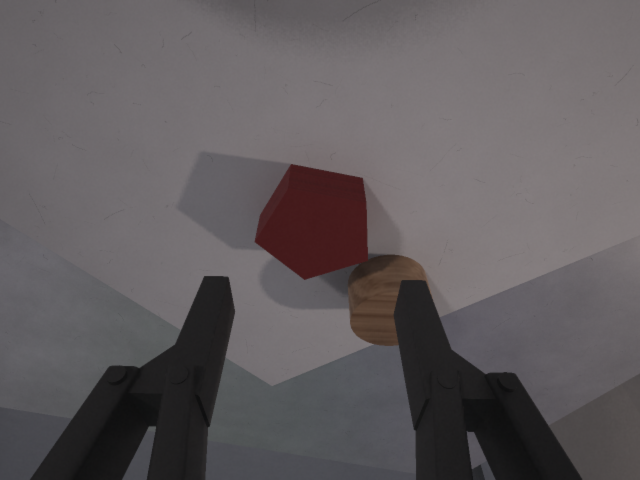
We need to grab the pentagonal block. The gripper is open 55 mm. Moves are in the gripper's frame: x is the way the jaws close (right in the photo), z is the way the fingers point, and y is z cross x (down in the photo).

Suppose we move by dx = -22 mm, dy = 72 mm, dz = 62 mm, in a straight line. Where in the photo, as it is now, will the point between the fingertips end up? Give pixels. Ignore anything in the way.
(277, 296)

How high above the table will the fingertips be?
27 mm

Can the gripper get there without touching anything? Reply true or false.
true
